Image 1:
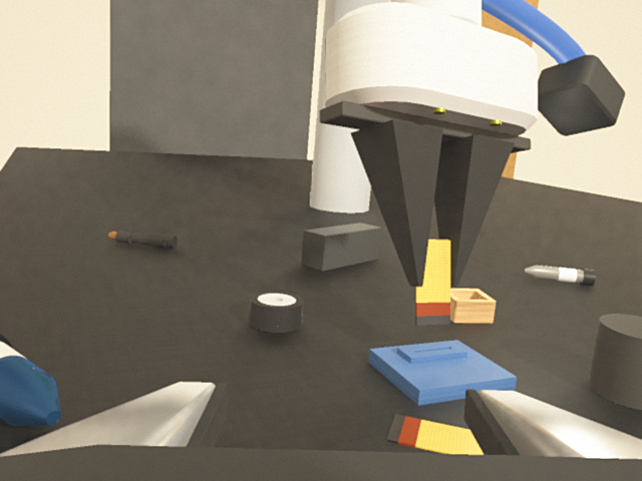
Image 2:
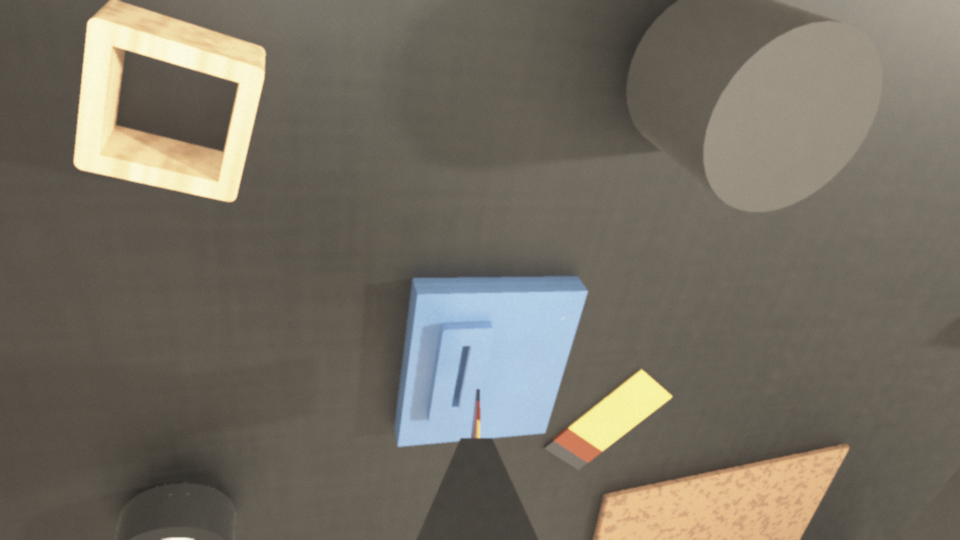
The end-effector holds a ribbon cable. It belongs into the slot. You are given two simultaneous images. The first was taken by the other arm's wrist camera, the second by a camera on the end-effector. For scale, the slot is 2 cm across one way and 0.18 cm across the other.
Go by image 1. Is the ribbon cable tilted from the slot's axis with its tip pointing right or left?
Right

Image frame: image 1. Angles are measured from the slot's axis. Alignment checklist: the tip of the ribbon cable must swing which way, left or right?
left

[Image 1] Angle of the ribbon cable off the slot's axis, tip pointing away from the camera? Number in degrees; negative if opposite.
-13.3

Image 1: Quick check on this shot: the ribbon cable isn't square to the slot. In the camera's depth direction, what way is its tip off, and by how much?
Toward the camera, 13.3°

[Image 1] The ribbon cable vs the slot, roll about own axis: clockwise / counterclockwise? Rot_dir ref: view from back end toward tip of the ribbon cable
Counterclockwise

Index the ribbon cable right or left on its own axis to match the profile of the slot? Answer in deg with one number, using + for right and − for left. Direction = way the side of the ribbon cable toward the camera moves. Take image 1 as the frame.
-3.5

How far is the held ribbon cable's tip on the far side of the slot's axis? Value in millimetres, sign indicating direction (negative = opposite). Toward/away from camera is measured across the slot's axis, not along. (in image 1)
-1.6

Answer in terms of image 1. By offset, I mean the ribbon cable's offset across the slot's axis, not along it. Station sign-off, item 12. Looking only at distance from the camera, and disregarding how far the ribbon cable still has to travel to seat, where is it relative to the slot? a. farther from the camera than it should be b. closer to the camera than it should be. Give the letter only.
b

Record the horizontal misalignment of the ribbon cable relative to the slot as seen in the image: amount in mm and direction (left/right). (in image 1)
1.1 mm left

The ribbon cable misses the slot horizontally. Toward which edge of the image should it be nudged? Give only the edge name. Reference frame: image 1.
right

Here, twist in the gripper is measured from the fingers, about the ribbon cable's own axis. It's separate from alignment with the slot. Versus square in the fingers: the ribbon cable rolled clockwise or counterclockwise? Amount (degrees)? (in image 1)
Clockwise, 5.4°
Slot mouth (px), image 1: [432, 349]
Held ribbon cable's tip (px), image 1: [433, 324]
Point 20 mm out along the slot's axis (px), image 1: [437, 307]
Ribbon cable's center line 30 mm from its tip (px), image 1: [433, 257]
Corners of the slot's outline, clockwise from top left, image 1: [413, 350], [449, 346], [451, 348], [415, 352]
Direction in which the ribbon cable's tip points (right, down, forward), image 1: [-0.01, 1.00, -0.05]
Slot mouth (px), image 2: [460, 378]
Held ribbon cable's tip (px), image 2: [474, 420]
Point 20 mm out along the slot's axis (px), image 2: [481, 440]
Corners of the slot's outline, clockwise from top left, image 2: [462, 347], [470, 346], [458, 407], [451, 408]
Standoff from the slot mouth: 12.4 mm
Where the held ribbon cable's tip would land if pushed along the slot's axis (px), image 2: [462, 383]
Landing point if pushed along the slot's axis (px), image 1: [430, 350]
